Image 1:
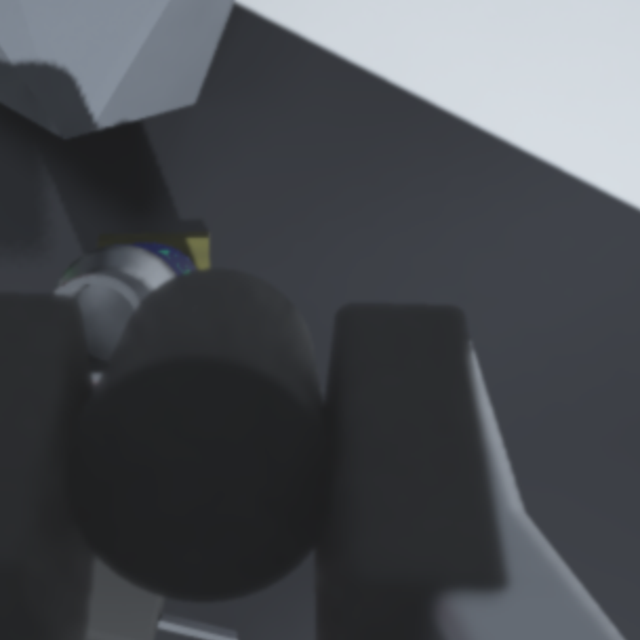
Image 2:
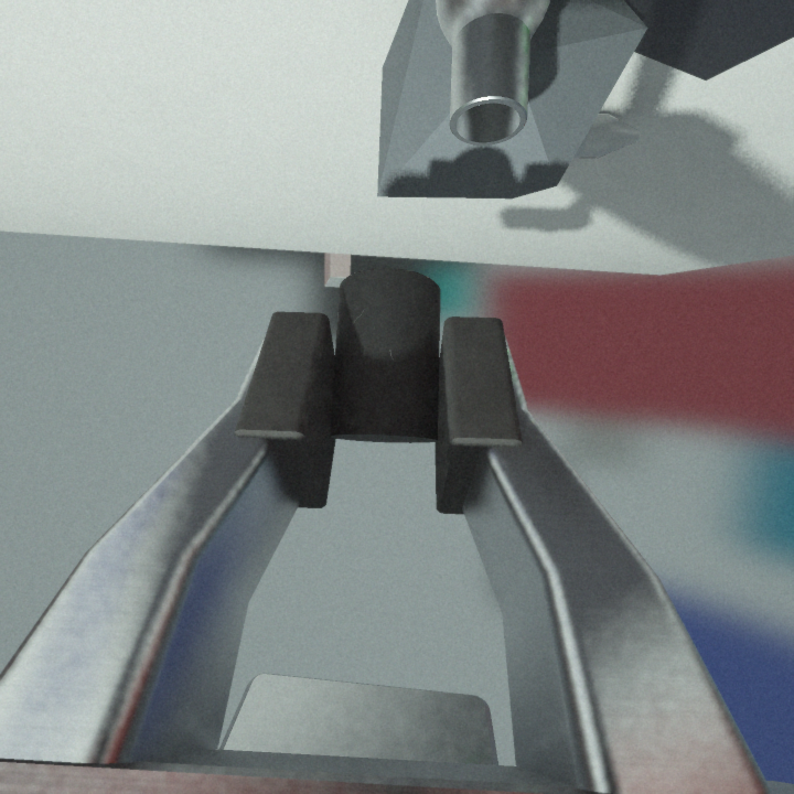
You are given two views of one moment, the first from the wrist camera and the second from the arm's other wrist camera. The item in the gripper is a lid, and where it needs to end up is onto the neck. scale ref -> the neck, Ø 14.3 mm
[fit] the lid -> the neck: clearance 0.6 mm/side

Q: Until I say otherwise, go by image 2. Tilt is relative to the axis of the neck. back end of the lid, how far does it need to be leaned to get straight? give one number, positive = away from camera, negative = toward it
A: +10.3°

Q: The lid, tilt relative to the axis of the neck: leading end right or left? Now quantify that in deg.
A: 0.9 degrees left

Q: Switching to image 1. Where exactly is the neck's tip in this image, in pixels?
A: (95, 329)

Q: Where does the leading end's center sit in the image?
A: (216, 365)

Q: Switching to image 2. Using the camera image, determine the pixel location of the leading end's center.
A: (390, 290)

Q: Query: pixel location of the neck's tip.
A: (487, 124)

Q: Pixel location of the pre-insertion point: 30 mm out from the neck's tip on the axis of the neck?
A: (481, 283)

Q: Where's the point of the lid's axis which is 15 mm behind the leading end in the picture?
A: (386, 367)

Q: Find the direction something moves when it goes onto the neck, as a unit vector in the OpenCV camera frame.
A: [0.04, -1.00, -0.01]

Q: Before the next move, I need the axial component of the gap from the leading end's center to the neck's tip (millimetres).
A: 31.9

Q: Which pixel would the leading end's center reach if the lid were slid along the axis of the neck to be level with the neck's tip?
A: (396, 122)

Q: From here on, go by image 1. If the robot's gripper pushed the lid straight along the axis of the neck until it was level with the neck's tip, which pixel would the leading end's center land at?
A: (225, 334)

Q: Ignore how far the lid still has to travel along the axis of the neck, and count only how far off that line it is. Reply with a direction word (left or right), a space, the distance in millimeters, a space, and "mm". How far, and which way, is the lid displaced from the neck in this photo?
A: right 17.2 mm

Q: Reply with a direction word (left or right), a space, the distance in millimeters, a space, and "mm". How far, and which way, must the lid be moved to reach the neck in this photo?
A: left 17.2 mm
